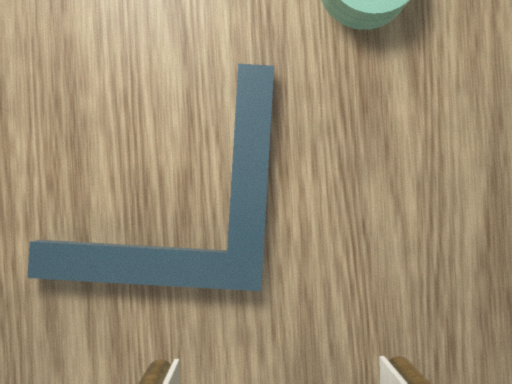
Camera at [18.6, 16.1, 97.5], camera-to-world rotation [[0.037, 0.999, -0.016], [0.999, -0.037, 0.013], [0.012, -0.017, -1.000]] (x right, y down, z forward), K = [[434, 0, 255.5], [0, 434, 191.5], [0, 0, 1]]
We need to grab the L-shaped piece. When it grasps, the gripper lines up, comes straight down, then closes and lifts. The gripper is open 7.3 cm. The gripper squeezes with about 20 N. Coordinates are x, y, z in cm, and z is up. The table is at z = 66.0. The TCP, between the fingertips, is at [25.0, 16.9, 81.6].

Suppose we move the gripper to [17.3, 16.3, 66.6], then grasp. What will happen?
It's held firmly, and lifts cleanly.
